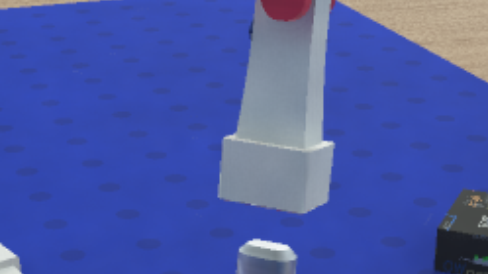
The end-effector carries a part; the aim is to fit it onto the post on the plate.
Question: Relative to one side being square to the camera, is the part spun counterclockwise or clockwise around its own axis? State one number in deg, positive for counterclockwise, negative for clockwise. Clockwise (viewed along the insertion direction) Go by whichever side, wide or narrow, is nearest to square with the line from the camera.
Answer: -21
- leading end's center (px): (273, 200)
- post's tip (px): (268, 245)
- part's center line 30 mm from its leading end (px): (286, 70)
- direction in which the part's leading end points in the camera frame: [-0.08, 0.96, 0.27]
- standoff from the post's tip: 10.7 mm
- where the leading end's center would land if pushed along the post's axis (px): (268, 245)
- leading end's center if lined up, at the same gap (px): (273, 200)
